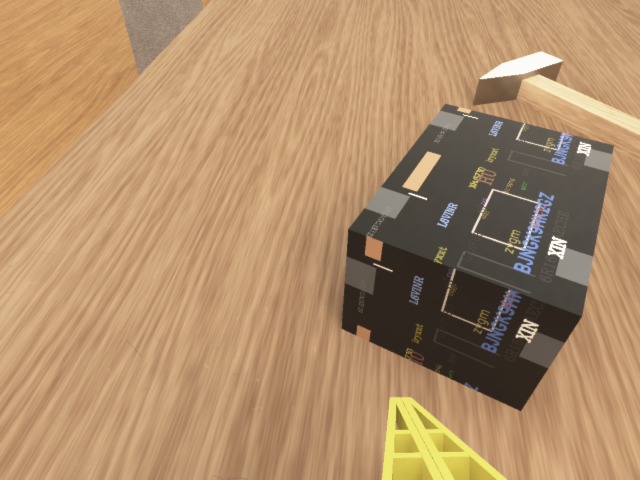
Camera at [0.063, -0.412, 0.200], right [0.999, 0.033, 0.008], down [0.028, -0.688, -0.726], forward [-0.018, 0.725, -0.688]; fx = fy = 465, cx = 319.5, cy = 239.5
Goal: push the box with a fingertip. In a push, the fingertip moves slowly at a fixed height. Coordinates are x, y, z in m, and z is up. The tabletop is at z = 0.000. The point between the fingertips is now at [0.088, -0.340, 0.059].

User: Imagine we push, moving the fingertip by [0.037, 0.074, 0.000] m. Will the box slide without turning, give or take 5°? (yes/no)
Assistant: yes

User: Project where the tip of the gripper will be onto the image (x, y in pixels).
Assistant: [470, 248]

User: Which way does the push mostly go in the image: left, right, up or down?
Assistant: up

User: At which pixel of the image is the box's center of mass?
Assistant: [478, 236]
